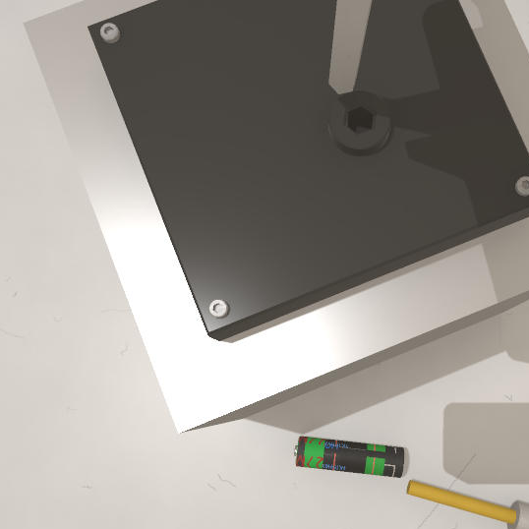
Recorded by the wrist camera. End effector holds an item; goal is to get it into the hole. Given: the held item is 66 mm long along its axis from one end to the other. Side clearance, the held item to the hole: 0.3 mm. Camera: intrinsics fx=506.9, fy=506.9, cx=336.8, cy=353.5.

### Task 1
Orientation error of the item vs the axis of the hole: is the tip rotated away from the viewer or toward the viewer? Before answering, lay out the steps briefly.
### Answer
If it were straight, the item would be seen about 33° from end-on
It's seen about 28° from end-on
Its top leans 33 - 28 = 5° toward the viewer, so its tip points away from the viewer
Answer: away

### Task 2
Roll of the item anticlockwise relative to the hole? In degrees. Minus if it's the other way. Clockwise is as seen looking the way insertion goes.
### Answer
-8

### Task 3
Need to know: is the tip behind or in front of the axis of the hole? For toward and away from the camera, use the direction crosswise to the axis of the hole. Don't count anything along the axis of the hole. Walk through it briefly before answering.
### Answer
Tip at (342, 81), hole at (359, 118)
Gap along the axis ≈ 5.9 mm
Pushed straight in, it lands at (342, 95)
Its miss has a component of 22.3 px away from the viewer
Scale that way ≈ 3.57 px/mm
Offset = 22.3 / 3.57 = 6.2 mm
Answer: behind

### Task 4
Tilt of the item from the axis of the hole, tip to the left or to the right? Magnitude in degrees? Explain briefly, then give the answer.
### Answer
Tip at (342, 81)
20 mm back along its center line: (349, 32)
If it were straight, that would be at (343, 24)
The difference has a component of 6.6 px to the right
At about 4.61 px/mm, that's 6.6 / 4.61 = 1.4 mm
Its top leans asin(1.4 / 20) = 4° that way, so its tip points to the left
Answer: 4° left
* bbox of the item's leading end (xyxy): [330, 70, 353, 93]
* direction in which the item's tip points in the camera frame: [-0.07, 0.00, 1.00]
